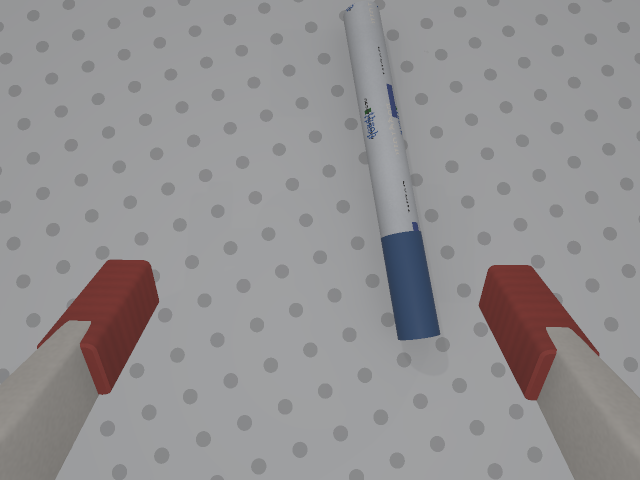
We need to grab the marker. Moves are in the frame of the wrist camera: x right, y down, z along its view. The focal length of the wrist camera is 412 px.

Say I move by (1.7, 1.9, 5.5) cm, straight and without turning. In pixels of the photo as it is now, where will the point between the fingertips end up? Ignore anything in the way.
(366, 320)

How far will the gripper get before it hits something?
All the way

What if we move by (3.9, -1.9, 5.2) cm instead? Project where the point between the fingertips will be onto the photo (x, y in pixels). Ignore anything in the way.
(426, 215)

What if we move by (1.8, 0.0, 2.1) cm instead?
(380, 276)

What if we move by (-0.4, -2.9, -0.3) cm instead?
(300, 161)

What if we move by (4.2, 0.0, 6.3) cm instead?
(427, 267)
